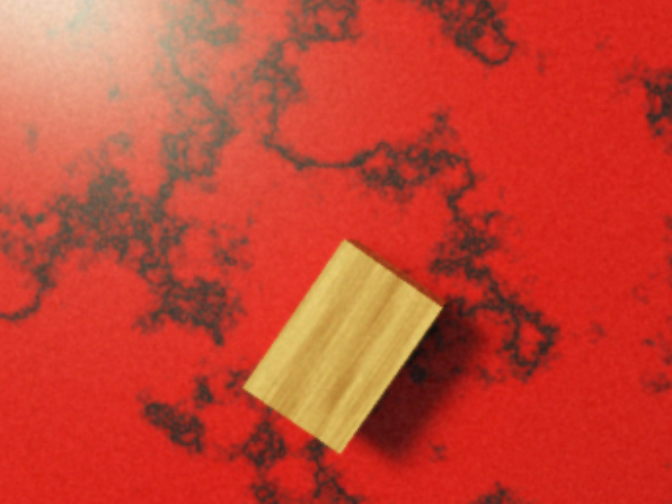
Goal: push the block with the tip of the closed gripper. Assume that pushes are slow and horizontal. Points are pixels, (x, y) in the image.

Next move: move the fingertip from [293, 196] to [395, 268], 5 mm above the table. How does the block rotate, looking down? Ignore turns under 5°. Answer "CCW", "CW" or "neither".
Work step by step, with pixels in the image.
In the image, it goes mostly right.
The center of mass is at [348, 342]. Projected to the push's height, it's at [352, 339].
The push's line passes above the center of mass.
Pushing right, above the center of mass, turns it clockwise.
Answer: CW
